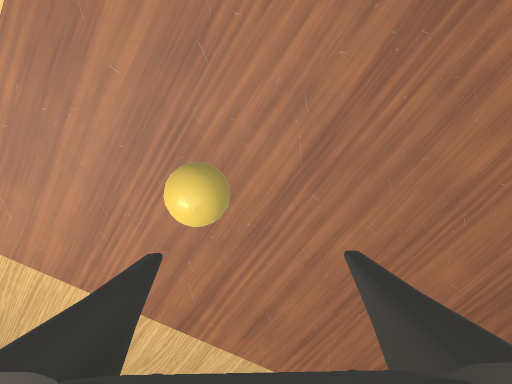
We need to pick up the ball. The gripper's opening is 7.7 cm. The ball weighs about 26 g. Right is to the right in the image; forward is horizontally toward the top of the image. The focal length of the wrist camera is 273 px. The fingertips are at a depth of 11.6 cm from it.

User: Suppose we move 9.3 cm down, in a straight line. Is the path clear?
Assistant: No

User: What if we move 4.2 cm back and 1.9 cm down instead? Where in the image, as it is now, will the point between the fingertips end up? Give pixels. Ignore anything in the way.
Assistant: (253, 296)

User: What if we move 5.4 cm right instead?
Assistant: (379, 253)

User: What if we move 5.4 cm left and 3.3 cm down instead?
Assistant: (150, 217)
